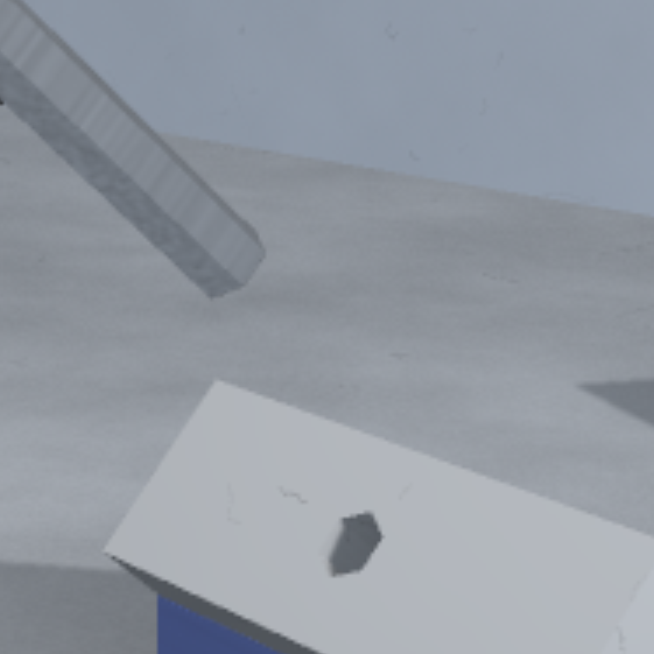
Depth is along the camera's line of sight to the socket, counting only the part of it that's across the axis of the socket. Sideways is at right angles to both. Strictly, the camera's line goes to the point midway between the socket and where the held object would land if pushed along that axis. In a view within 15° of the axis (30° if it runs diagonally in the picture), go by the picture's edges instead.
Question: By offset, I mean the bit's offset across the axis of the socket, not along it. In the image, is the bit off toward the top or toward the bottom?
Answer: Top

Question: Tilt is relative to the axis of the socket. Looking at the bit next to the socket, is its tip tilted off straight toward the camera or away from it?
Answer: Its tip is tilted off toward the camera.

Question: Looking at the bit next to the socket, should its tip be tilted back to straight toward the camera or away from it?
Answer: Its tip should be tilted back away from the camera.

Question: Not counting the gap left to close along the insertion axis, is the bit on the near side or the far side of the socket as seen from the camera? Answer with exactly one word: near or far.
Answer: near
